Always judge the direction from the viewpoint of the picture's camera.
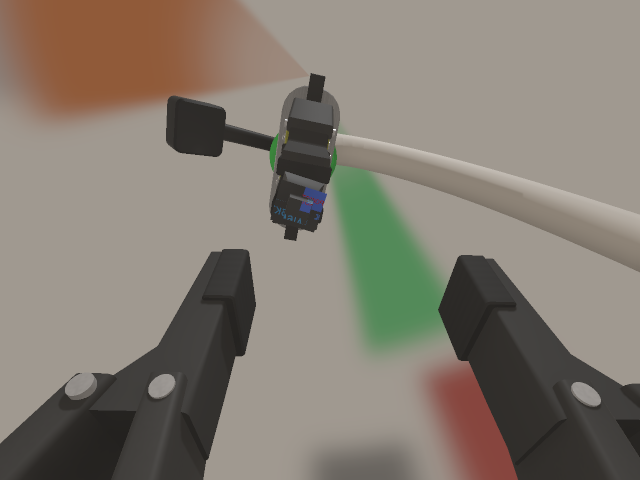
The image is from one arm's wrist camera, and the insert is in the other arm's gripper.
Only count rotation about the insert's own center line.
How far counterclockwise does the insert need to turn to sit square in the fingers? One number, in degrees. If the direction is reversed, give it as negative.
7

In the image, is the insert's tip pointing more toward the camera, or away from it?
toward
